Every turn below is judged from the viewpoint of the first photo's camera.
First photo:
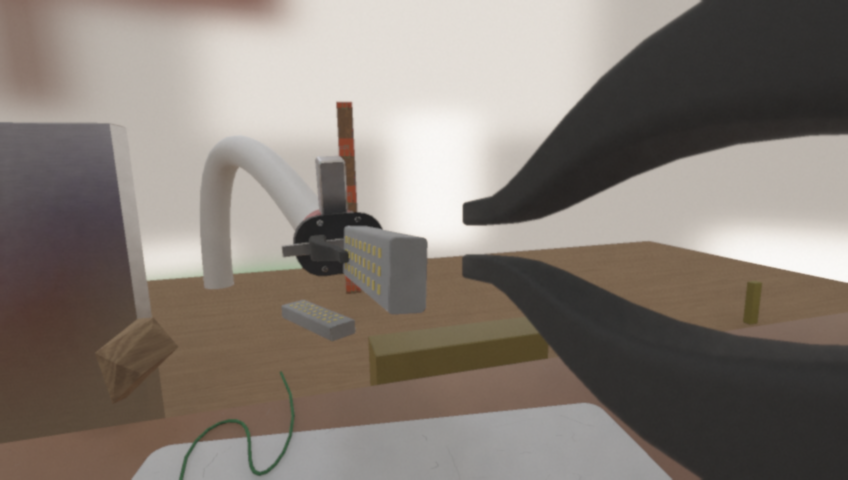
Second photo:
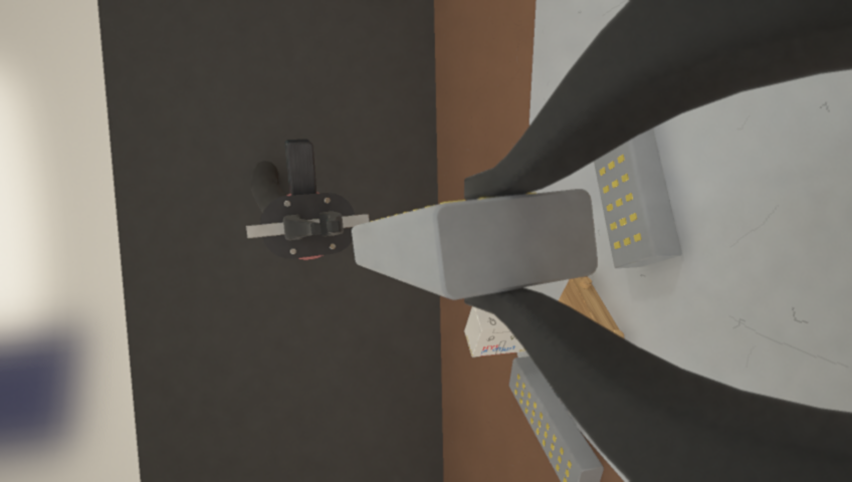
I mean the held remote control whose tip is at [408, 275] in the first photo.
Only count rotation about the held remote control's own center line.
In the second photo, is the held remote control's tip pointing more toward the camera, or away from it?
away
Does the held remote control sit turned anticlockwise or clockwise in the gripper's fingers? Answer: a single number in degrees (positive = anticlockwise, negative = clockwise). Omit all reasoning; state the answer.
-7
